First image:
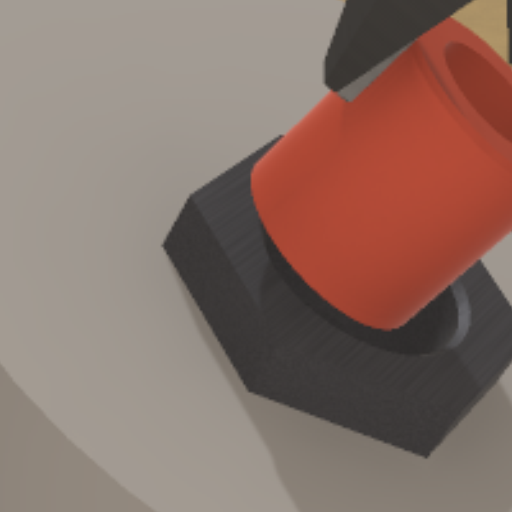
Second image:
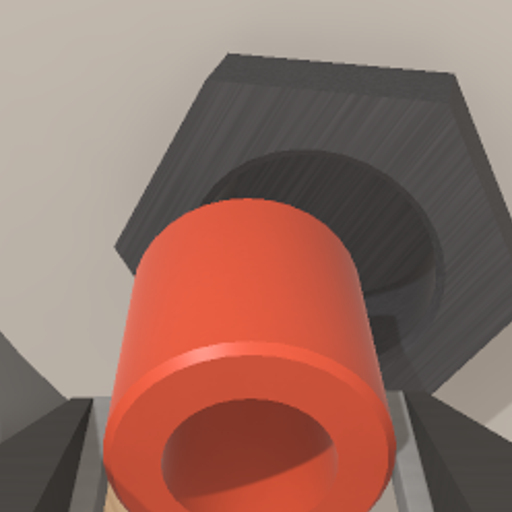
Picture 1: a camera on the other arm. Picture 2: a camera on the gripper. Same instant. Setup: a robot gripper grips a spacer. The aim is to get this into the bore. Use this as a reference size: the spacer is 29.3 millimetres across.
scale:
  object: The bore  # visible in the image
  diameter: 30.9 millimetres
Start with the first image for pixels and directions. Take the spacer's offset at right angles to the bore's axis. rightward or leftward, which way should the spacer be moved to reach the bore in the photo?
rightward
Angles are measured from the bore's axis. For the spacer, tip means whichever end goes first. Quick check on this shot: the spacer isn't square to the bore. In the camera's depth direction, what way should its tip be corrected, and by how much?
Away from the camera, 7°
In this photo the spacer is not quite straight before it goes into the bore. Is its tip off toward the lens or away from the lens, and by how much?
Toward the lens, 7°
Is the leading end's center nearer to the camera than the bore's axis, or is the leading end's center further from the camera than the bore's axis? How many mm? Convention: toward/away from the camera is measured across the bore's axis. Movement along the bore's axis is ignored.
6 mm nearer
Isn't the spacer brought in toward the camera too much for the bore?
Yes
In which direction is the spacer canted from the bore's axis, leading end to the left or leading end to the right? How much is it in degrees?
13 degrees left
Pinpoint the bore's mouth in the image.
(367, 268)
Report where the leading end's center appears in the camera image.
(333, 242)
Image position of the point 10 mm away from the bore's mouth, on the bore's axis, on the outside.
(401, 216)
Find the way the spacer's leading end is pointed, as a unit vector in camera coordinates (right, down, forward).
[-0.70, 0.52, 0.48]
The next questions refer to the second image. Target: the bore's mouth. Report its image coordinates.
(311, 274)
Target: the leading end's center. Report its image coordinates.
(246, 304)
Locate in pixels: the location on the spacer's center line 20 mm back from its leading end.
(248, 401)
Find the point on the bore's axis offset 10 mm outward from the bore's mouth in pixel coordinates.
(295, 317)
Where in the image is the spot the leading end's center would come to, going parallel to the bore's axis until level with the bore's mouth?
(254, 288)
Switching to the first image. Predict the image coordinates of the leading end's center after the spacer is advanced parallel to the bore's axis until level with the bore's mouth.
(319, 263)
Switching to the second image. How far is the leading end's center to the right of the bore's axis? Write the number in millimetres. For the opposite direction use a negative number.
-6
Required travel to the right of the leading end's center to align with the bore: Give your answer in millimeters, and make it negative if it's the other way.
6
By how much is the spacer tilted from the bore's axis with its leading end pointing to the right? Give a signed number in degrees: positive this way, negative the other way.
-14
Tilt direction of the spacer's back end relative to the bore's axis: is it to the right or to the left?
Right
